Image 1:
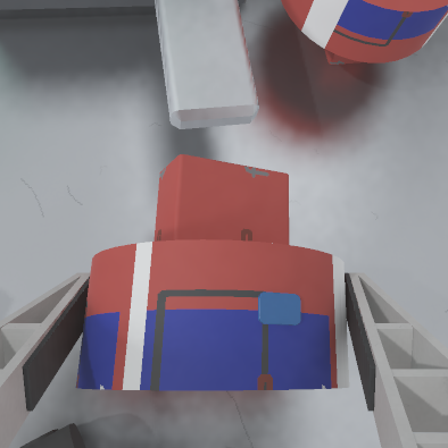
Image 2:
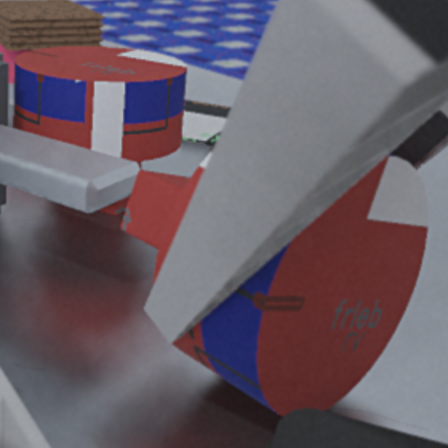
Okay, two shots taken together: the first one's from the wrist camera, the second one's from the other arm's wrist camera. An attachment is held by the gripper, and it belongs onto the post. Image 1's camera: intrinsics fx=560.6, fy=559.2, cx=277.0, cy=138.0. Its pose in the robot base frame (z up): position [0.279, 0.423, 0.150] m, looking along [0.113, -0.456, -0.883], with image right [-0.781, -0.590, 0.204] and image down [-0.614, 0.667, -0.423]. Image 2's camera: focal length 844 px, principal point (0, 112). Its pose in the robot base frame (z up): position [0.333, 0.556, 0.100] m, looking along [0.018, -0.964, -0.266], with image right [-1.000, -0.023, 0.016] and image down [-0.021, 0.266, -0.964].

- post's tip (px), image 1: (216, 122)
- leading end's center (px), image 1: (224, 172)
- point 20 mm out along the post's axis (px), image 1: (229, 201)
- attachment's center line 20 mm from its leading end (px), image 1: (221, 259)
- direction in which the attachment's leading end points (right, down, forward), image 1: [0.00, -0.92, 0.39]
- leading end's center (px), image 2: (167, 204)
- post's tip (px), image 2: (119, 189)
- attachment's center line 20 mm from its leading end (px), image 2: (238, 237)
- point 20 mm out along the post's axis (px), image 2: (194, 212)
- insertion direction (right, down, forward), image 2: [-0.73, -0.19, 0.65]
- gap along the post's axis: 13 mm
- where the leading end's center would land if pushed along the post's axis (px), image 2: (119, 189)
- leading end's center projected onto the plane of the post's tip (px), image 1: (216, 122)

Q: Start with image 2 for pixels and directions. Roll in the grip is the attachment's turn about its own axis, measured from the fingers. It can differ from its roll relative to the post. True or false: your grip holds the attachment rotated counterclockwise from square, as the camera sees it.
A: False

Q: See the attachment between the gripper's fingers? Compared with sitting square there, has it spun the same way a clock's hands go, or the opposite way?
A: It has spun the same way as a clock's hands, by 29°.

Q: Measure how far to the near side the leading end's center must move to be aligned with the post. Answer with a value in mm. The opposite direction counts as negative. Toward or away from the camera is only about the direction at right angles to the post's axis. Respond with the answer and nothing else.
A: 0

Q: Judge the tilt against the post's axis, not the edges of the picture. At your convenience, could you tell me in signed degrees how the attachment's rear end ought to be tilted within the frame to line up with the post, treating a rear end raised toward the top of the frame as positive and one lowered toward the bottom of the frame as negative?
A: +7°

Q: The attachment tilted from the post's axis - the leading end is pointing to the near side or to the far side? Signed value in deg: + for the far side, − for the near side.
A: +9

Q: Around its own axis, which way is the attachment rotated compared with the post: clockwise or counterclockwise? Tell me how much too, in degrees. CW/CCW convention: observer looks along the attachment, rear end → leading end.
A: 17° clockwise

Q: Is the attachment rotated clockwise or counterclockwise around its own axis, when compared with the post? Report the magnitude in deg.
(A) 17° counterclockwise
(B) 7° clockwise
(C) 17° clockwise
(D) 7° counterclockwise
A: C
